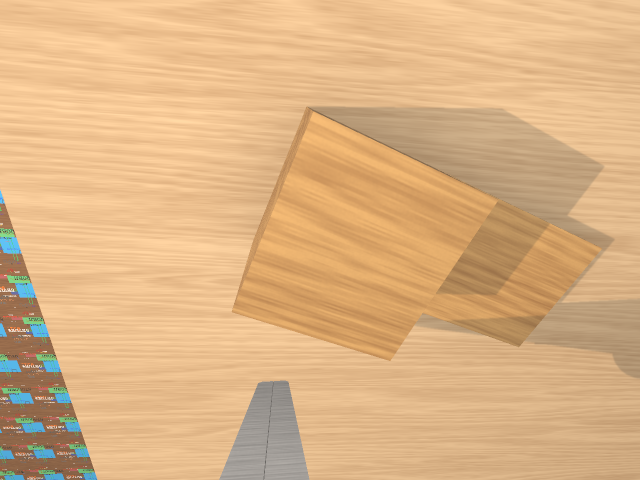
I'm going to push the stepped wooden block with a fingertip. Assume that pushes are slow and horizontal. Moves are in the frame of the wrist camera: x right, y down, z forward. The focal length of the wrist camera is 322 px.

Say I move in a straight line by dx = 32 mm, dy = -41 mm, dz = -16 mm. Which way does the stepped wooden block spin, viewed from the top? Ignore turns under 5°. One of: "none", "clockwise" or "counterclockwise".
clockwise

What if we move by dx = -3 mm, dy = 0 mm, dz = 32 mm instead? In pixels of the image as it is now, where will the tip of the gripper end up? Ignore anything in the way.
(278, 354)

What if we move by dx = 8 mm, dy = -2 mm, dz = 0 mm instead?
(296, 381)
